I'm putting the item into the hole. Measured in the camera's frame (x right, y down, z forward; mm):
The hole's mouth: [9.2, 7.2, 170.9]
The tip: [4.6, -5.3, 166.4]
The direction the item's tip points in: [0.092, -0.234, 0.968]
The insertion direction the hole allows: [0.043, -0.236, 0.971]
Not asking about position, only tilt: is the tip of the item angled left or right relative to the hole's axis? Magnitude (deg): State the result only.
3° right
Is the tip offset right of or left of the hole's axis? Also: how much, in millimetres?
5 mm left
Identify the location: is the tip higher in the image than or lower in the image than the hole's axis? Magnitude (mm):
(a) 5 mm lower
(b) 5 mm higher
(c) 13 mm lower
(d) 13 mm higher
d
